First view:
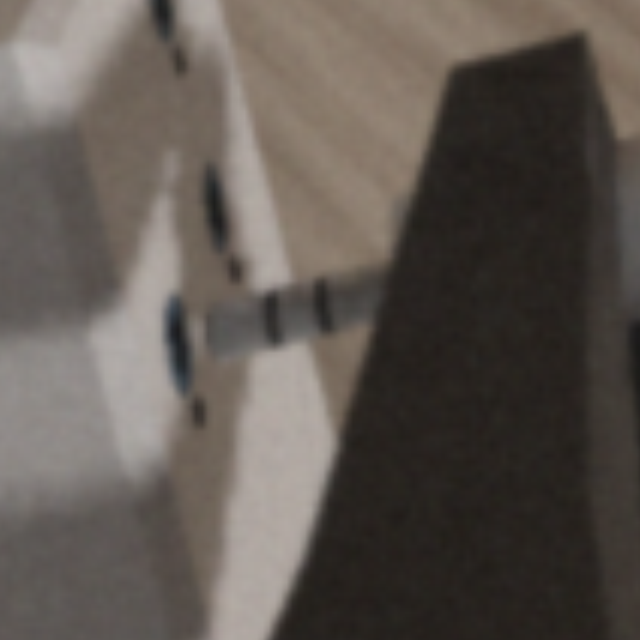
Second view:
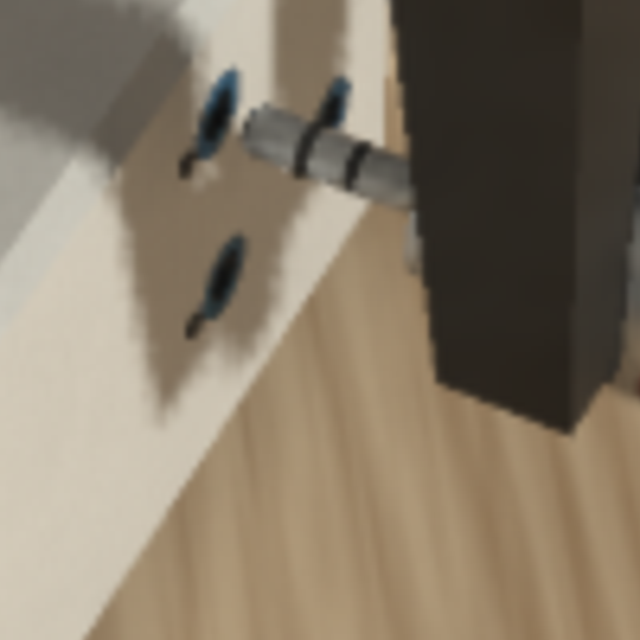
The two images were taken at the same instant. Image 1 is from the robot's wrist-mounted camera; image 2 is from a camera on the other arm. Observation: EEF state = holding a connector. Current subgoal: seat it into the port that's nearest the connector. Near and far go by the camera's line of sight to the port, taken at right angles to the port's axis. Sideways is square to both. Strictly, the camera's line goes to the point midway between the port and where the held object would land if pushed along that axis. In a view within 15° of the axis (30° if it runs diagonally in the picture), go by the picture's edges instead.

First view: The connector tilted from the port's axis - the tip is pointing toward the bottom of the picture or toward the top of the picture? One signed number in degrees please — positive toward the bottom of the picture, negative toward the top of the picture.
0

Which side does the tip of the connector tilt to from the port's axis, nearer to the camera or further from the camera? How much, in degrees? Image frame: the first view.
0 degrees

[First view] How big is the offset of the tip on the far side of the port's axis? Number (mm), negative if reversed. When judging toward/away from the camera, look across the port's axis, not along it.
0
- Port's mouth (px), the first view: [178, 345]
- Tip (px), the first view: [210, 334]
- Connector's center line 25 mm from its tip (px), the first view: [568, 243]
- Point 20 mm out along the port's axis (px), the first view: [464, 270]
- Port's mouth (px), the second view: [218, 114]
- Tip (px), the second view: [249, 126]
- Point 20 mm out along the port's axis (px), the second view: [491, 219]
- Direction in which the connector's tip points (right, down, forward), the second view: [-0.89, -0.39, 0.23]
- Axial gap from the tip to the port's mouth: 2 mm
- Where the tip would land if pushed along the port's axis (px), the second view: [218, 114]
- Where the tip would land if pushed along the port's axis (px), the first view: [178, 343]
